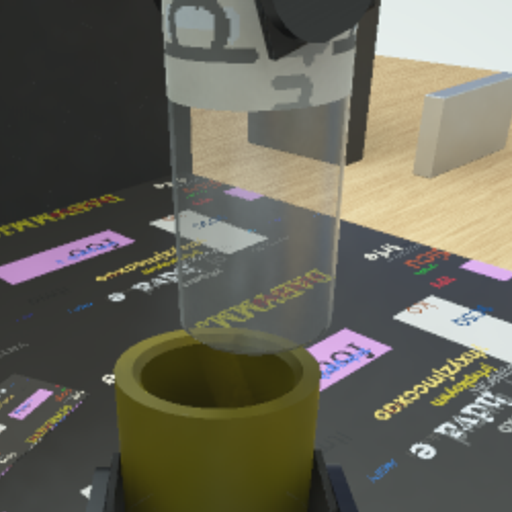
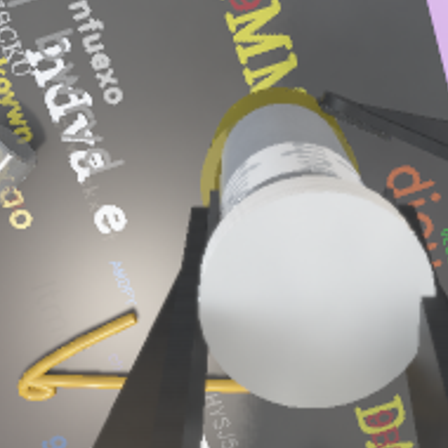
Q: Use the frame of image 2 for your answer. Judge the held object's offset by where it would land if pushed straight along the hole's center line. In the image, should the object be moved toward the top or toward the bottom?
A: Bottom
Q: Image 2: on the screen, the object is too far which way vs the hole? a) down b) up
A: b
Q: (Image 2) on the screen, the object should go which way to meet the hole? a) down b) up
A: a
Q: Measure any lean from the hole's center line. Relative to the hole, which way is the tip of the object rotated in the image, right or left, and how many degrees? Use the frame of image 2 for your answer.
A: Left, 3 degrees
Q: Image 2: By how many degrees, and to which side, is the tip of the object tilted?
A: 3° to the left
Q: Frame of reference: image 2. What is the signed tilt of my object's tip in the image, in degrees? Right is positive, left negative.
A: -3°
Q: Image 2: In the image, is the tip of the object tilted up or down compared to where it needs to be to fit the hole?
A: up
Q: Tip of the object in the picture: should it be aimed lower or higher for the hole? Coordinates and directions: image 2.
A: lower
